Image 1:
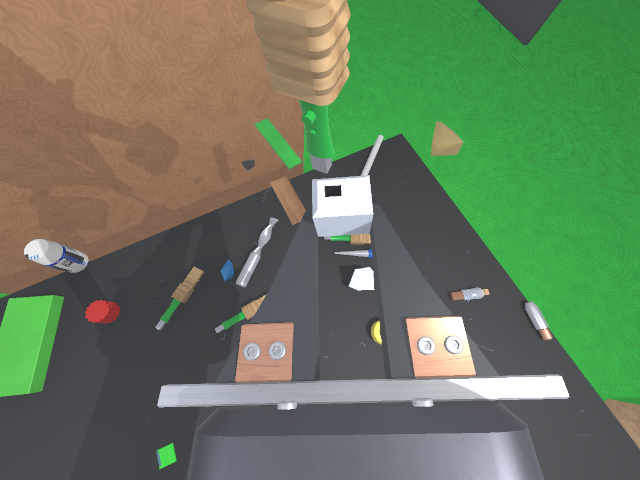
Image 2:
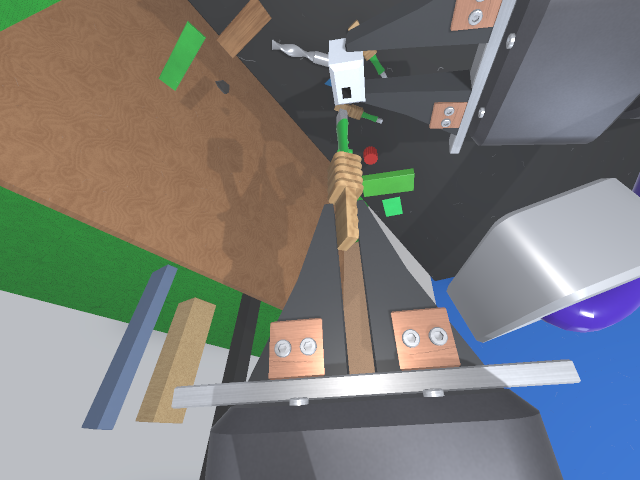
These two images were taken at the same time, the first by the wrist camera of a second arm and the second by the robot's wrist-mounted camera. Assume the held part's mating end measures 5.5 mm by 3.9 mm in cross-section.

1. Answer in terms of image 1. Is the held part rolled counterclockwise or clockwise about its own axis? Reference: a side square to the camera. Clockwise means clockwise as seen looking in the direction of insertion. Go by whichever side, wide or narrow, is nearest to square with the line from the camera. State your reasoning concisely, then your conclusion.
Across its tip, its midline runs from (315, 164) to (329, 169)
Square to the camera, that would run from (314, 168) to (330, 165)
So it's rolled about 33° clockwise
Answer: clockwise
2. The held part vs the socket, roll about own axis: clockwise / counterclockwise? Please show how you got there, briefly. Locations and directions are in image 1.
Across its tip, its midline runs from (315, 164) to (329, 169)
Matched to the socket, that would run from (314, 167) to (330, 166)
So it's rolled about 28° clockwise
Answer: clockwise
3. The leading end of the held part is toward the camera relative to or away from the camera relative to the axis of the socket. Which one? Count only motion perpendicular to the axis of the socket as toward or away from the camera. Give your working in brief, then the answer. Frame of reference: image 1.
Image 1: tip at (322, 167), socket at (332, 191)
Image 2: tip at (341, 113), socket at (346, 93)
Let g be the gap along the axis, d the offset away from image 1's camera, and s the offset to the right in image 1
s ≈ -2.6 mm
In image 1 it looks 8.5 mm out along the axis: 0.51 g + 0.86 d + 0.02 s = 8.5
In image 2 it looks -2.7 mm across the axis (right is positive): -0.99 d - 0.17 s = -2.7
Solving: g = 11.4 mm, d = 3.2 mm
Answer: away
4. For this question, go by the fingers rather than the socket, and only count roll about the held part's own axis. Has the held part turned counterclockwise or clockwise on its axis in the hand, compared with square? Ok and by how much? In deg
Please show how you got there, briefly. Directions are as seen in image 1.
Across its tip, its midline runs from (315, 164) to (329, 169)
Square in the fingers, that would run from (314, 167) to (330, 166)
So it's rolled about 25° clockwise
Answer: clockwise, 25°
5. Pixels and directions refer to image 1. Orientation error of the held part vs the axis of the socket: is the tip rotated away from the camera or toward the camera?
away
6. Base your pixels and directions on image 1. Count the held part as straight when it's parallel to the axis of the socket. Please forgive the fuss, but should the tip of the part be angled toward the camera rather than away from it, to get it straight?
Yes
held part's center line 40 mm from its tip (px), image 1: (306, 53)
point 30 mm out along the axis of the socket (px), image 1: (326, 134)
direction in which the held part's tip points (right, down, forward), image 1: [0.06, 0.33, 0.94]
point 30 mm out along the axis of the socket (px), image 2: (347, 135)
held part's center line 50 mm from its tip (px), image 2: (344, 193)
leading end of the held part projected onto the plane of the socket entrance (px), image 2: (341, 98)
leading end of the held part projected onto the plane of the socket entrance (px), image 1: (325, 184)
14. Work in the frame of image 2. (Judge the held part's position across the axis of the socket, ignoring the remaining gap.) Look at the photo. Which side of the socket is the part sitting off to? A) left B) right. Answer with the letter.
A
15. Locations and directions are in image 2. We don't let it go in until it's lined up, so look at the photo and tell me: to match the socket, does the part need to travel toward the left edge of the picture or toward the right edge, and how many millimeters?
Toward the right edge, 2.7 mm
